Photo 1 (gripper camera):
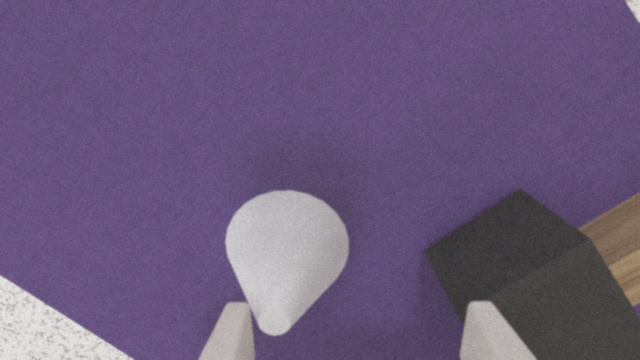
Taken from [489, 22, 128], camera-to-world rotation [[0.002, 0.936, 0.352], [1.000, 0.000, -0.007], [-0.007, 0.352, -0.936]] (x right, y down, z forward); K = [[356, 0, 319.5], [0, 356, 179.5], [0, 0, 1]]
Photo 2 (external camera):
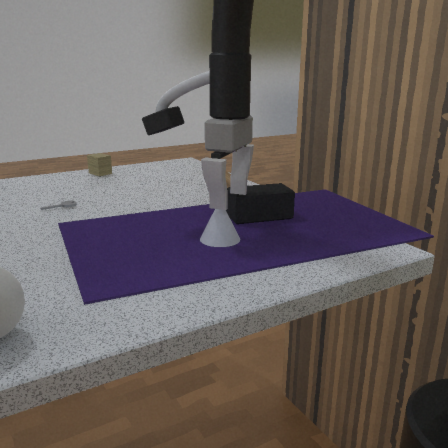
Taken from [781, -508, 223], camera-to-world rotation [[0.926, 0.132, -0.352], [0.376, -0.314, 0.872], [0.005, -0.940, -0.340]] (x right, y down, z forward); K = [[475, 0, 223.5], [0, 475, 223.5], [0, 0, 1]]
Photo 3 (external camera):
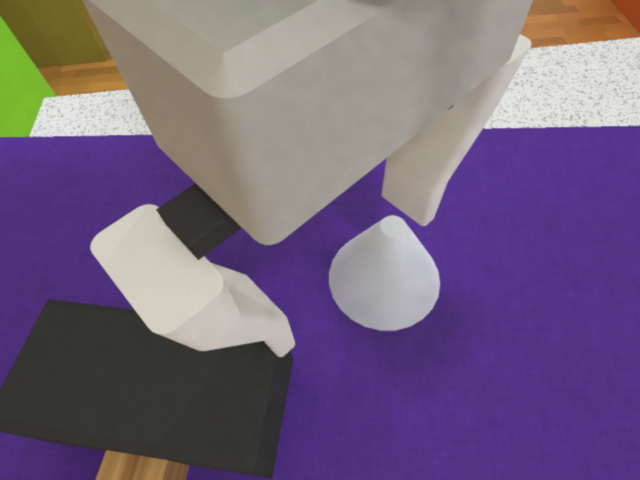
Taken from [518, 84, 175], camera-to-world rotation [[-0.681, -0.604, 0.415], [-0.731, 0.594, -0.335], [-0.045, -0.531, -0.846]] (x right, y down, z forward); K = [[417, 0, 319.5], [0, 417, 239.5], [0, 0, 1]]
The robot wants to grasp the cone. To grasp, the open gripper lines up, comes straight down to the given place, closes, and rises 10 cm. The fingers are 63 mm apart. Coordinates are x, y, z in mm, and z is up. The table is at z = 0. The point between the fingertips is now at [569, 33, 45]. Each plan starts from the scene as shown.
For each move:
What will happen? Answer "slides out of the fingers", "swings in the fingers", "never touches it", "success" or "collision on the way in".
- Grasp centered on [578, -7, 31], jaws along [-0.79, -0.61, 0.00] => slides out of the fingers
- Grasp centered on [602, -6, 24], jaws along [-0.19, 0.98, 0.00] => never touches it
